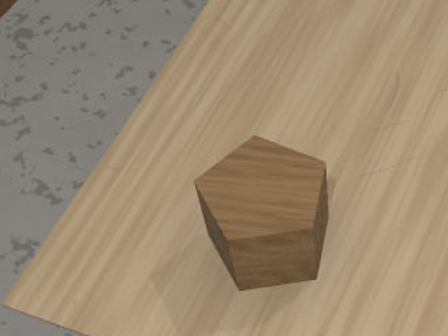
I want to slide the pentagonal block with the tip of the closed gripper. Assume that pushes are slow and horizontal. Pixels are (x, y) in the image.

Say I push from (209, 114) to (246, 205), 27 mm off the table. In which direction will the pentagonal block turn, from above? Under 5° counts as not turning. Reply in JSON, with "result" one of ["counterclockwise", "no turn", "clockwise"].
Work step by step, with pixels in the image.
In the image, it goes mostly down.
The center of mass is at (267, 216). Projected to the push's height, it's at (265, 205).
The push's line passes left of the center of mass.
Pushing down, left of the center of mass, turns it counterclockwise.
Answer: {"result": "counterclockwise"}
